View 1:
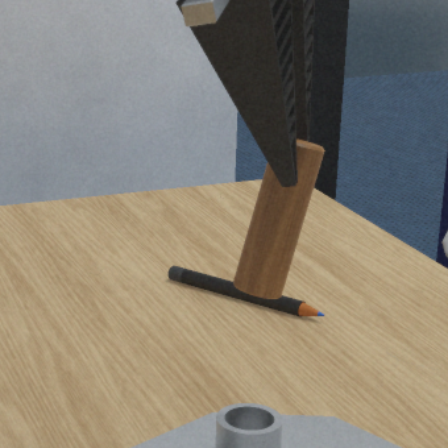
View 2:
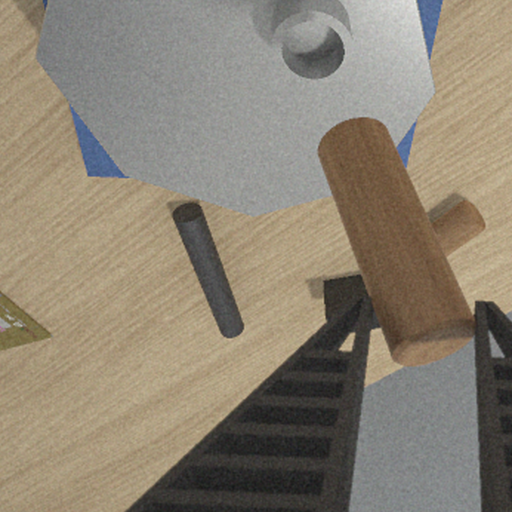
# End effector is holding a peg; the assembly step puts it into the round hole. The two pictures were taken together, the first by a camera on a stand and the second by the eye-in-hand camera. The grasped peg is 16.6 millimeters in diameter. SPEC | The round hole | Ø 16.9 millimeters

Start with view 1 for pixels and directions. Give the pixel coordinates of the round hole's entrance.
(249, 418)
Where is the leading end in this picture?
(256, 291)
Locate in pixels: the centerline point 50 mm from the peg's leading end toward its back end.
(299, 145)
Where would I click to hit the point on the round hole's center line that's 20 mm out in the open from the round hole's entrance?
(251, 365)
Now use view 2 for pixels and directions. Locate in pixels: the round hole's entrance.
(313, 51)
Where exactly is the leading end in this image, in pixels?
(352, 142)
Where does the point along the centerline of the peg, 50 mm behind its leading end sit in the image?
(434, 340)
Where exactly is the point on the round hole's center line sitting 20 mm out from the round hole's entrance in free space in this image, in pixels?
(316, 90)
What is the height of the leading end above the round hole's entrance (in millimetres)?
43.5 mm
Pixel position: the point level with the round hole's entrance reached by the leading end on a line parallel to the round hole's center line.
(339, 47)
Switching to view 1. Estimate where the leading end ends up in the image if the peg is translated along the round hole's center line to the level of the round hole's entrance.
(251, 408)
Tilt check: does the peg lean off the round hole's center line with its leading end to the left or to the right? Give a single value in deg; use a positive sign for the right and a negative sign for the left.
-13.3
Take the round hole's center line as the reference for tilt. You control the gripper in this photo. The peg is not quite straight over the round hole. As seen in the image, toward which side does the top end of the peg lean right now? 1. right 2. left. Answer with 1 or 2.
1
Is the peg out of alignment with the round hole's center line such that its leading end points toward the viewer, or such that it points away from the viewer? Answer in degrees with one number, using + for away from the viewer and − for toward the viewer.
-9.8
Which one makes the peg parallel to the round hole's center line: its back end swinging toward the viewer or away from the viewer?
toward
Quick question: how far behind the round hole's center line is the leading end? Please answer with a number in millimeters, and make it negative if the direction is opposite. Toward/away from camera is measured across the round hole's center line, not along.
7.2
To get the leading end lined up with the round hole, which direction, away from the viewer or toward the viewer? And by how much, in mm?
toward, 7.2 mm
